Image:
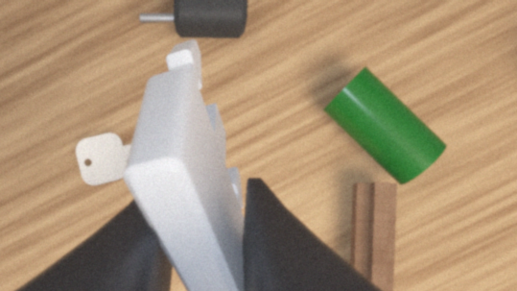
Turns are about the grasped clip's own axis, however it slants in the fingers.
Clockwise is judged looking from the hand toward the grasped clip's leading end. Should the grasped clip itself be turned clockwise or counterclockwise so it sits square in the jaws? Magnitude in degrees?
16.9° clockwise
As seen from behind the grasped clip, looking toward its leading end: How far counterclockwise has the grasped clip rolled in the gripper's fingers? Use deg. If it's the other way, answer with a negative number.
+16.9
